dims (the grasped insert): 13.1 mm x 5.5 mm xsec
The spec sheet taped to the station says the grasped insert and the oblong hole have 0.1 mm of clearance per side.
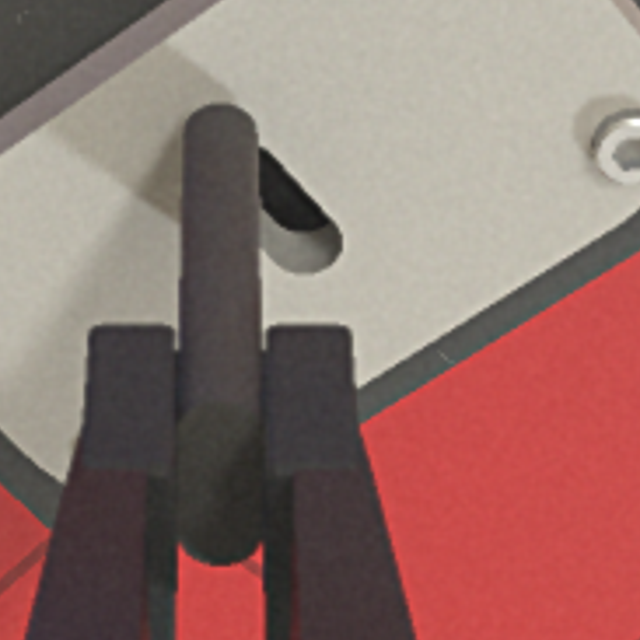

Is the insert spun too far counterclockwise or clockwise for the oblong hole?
Clockwise

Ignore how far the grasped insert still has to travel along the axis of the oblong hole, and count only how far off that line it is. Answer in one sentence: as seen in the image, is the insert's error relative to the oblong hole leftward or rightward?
Its error is leftward.

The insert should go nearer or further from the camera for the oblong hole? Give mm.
Further, 3.5 mm.

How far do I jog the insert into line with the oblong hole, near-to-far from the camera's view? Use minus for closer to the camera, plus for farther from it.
+3.5 mm
